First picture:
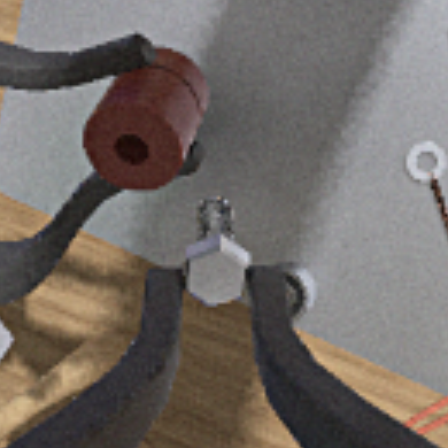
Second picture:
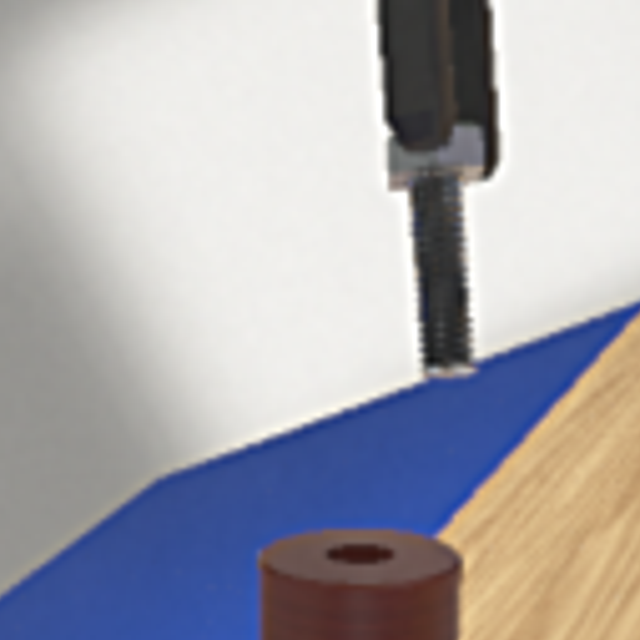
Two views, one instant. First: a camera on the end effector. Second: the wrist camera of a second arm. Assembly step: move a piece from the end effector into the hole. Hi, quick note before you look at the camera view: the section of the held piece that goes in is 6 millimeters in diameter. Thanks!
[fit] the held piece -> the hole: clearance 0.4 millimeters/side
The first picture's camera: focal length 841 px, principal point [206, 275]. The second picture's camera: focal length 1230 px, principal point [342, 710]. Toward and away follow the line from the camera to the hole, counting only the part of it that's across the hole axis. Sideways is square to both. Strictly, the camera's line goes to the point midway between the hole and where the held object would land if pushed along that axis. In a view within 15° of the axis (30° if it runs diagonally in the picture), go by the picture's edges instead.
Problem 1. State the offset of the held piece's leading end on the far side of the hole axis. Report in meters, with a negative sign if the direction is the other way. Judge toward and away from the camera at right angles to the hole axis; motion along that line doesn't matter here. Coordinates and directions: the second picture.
0.017
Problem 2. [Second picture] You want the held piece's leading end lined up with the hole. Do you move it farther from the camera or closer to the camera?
Closer
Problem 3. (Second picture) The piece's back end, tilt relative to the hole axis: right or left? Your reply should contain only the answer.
Left
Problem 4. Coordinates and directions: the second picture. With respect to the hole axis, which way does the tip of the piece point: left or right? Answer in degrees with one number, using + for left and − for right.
-6
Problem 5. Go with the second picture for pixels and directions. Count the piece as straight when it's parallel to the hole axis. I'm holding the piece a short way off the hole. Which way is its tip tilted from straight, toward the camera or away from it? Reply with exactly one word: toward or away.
toward
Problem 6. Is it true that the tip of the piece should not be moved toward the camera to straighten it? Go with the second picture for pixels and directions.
Yes
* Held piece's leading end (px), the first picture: [215, 211]
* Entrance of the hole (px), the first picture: [131, 149]
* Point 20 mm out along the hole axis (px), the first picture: [98, 212]
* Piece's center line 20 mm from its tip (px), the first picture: [215, 268]
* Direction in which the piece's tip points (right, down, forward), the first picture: [0.00, -0.49, 0.87]
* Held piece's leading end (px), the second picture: [448, 373]
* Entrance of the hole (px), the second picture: [360, 554]
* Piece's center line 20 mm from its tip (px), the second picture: [434, 169]
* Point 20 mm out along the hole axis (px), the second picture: [362, 333]
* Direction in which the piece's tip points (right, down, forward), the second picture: [0.08, 0.99, 0.13]
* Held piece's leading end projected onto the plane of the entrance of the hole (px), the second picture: [443, 510]
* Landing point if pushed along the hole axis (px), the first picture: [231, 166]
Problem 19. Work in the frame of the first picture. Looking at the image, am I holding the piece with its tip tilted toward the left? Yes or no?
Yes
